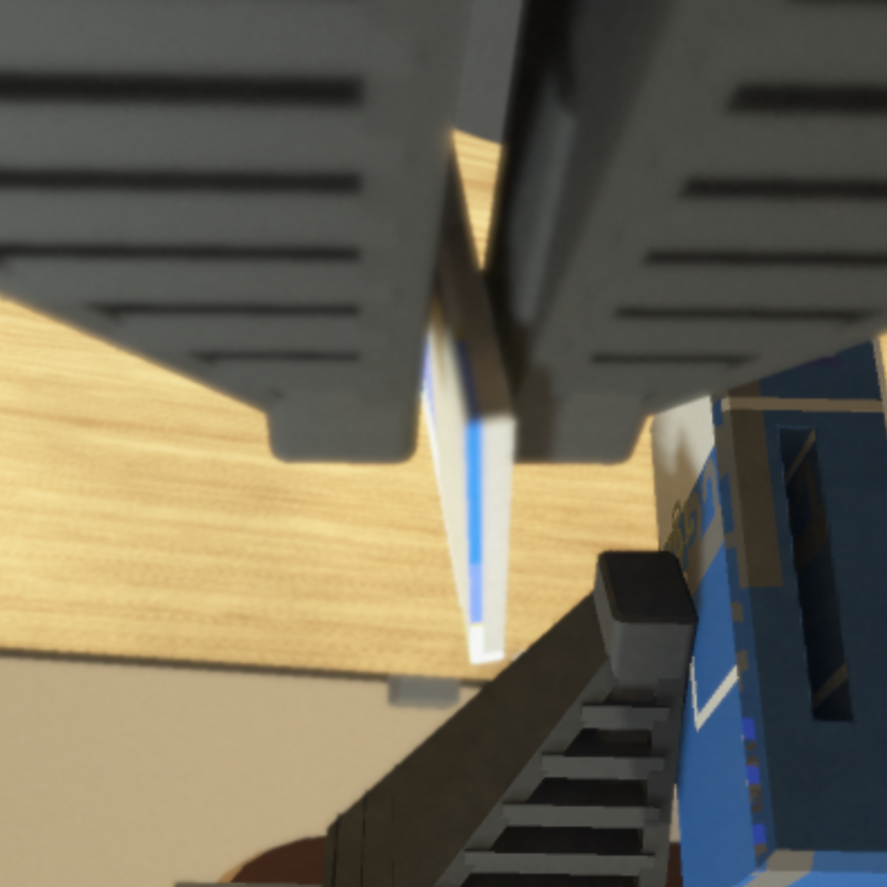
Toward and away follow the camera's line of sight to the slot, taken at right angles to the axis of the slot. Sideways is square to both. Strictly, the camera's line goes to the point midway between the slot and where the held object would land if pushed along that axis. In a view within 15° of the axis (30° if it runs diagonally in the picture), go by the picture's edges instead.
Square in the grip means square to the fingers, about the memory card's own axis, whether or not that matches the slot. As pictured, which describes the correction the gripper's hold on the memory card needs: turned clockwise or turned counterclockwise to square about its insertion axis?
It needs to be turned clockwise.
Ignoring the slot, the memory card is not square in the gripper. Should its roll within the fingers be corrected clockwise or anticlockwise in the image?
Clockwise
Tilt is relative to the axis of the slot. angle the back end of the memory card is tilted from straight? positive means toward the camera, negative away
+3°
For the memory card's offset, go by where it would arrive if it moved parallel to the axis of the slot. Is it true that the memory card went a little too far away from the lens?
No
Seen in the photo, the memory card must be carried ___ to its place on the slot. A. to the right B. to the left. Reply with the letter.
A
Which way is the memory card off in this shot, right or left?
It's off to the left.
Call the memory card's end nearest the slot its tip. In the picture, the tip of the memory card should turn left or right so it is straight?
left
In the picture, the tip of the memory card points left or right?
right
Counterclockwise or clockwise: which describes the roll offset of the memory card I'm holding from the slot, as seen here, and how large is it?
Counterclockwise, 10°.
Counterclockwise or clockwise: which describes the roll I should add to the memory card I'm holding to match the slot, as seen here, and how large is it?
Clockwise, 10°.
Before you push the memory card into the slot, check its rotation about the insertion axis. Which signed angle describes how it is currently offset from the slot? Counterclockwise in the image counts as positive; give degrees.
+10°
